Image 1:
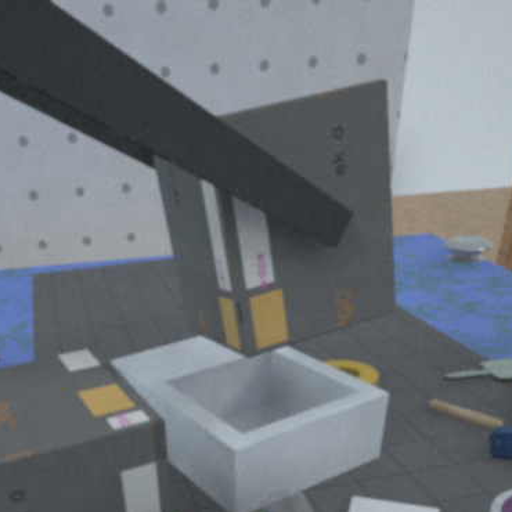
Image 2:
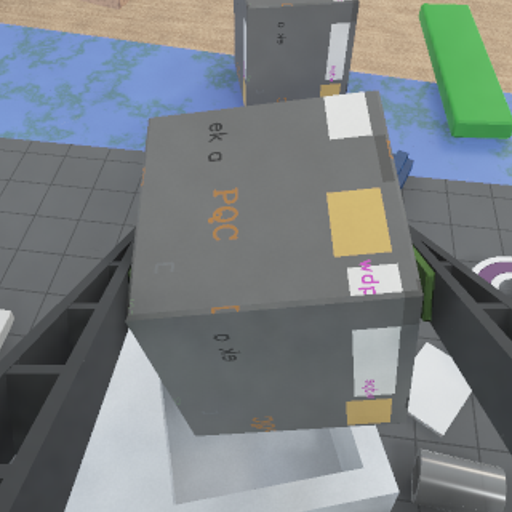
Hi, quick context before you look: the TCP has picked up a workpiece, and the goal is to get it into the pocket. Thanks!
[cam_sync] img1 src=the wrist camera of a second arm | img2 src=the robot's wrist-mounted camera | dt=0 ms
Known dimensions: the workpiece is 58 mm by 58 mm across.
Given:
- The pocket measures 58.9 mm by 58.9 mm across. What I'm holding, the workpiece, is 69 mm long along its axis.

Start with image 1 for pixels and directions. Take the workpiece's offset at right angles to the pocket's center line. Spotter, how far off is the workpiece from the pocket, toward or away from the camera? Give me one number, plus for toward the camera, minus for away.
+9.0 mm
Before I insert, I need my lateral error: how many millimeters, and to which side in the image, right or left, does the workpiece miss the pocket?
9.5 mm, right
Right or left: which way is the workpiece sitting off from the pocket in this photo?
right
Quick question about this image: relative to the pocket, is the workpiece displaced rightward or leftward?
It's displaced rightward.
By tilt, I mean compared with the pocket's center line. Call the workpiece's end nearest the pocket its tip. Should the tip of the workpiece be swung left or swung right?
It should be swung left.
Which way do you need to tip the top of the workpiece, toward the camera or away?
toward
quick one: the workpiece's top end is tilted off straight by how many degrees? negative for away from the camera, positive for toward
-5°
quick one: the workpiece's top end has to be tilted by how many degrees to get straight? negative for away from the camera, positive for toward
+5°
